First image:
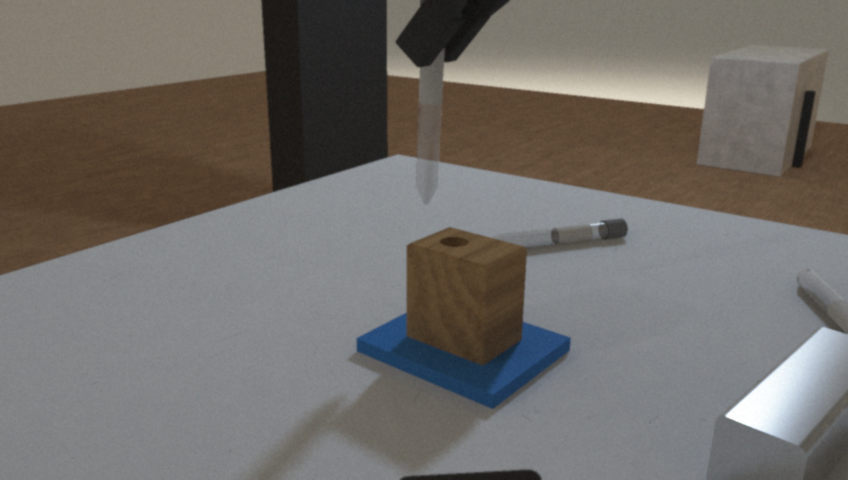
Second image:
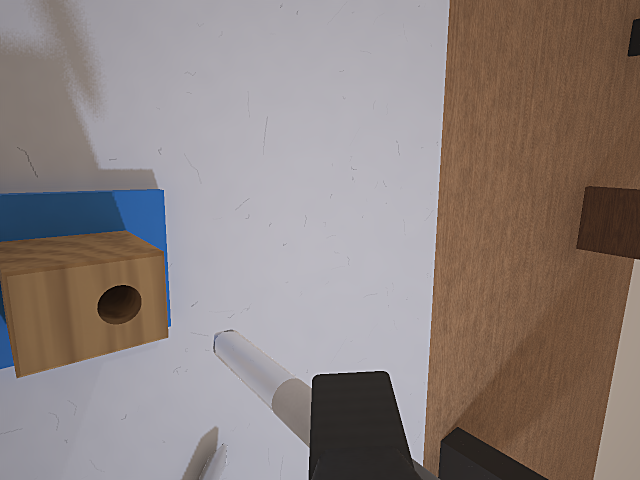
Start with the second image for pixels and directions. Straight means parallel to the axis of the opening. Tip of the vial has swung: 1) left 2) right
2
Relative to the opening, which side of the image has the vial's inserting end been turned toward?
Right
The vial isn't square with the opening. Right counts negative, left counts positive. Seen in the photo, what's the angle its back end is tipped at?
4°
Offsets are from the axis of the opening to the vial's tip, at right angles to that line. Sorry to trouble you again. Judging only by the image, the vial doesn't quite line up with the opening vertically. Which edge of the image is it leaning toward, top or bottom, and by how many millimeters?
Bottom, 14.8 mm
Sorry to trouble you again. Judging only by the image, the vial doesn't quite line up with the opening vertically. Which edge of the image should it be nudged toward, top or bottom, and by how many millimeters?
Top, 14.8 mm
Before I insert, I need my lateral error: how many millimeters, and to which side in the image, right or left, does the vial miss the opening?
24.6 mm, right
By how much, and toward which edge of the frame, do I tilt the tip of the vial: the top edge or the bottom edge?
3° toward the top edge
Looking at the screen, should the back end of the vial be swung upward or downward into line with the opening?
downward
